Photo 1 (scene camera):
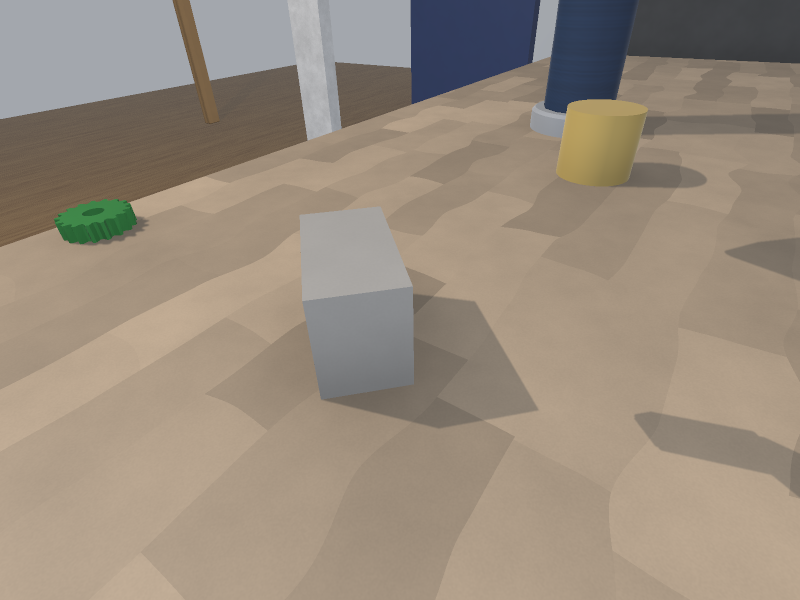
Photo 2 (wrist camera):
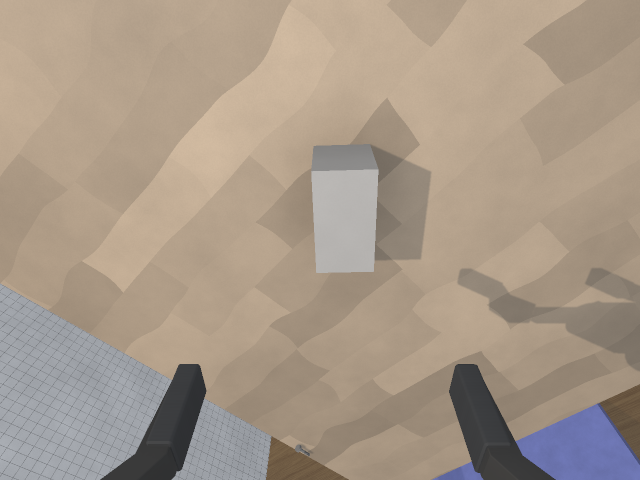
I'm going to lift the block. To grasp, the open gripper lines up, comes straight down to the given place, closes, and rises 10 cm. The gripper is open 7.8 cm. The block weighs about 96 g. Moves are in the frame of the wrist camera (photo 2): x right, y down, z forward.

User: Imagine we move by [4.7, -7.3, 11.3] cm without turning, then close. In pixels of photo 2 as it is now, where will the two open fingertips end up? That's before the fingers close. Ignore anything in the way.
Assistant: [336, 192] and [464, 191]

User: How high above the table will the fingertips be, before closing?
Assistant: 2.2 cm

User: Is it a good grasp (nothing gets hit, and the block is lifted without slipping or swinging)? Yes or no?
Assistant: No
